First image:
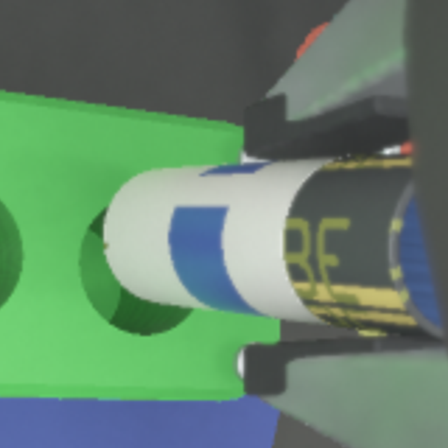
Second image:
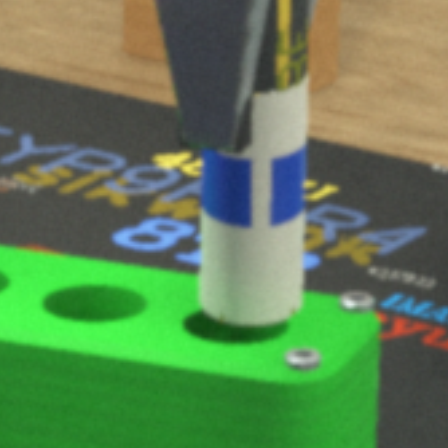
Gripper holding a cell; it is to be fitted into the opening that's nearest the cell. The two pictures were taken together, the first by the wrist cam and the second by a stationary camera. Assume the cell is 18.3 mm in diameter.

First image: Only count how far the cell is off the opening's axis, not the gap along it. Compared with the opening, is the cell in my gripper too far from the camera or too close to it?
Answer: It's too far from the camera.
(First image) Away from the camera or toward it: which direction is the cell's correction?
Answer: Toward the camera.
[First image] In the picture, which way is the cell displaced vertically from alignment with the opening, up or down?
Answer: Up
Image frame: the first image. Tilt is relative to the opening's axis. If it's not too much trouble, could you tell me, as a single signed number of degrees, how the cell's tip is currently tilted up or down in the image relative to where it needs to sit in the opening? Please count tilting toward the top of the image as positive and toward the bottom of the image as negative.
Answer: +7.0°
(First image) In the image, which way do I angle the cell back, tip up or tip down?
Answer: Tip down
